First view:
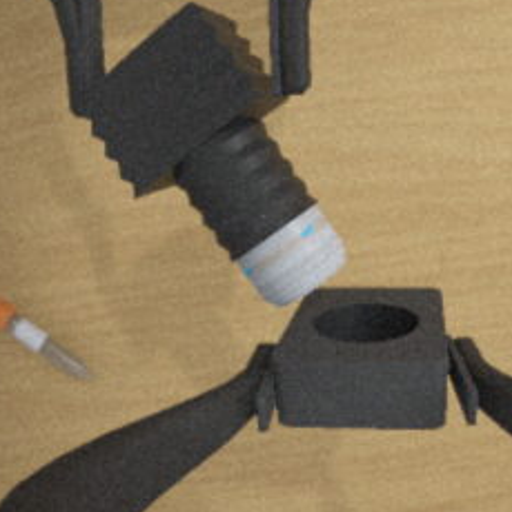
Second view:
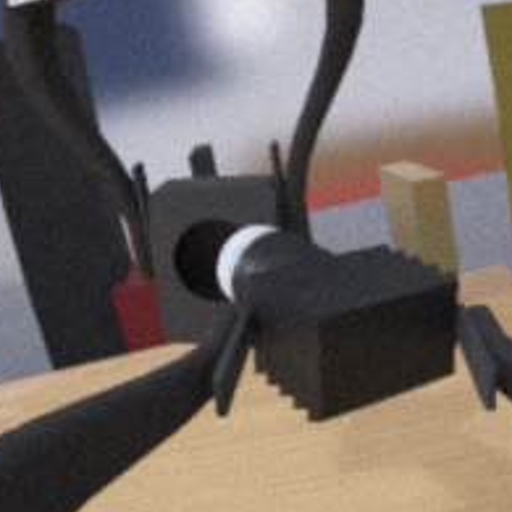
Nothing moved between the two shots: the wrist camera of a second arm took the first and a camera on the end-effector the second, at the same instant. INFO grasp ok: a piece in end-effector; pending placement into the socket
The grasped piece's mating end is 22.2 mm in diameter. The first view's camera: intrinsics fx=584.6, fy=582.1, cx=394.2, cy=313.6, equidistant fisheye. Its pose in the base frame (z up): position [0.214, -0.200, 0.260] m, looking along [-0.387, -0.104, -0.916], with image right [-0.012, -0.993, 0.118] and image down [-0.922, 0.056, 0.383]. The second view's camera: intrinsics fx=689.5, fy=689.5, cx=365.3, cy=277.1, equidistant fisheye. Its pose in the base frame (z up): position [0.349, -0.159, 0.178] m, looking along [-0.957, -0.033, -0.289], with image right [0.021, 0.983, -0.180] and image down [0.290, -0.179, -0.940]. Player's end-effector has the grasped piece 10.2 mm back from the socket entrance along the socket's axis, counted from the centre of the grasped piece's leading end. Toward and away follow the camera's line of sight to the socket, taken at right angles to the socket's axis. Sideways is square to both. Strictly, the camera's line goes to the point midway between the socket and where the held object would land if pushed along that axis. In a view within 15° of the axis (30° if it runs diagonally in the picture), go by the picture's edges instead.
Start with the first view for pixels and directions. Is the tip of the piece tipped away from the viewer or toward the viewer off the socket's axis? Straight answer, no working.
Toward
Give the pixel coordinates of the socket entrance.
[366, 321]
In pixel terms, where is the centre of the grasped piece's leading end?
[311, 283]
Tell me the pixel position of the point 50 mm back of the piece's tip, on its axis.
[186, 105]
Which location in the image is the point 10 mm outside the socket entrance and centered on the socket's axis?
[364, 281]
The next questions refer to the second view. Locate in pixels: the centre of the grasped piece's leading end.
[250, 262]
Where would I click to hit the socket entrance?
[215, 261]
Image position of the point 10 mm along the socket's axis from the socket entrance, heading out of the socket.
[208, 272]
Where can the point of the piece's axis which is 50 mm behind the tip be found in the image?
[351, 324]
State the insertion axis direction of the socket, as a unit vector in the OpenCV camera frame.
[-0.03, -0.32, 0.95]
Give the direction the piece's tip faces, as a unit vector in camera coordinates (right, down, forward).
[-0.56, -0.28, 0.78]
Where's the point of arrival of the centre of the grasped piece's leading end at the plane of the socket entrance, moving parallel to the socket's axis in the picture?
[255, 251]
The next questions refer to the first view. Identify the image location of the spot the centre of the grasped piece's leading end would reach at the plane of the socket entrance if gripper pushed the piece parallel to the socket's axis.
[314, 325]
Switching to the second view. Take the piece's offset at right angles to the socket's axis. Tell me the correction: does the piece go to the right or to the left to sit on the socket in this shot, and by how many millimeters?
To the left, 9 millimeters
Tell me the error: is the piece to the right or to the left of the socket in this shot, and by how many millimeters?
To the right, 9 millimeters
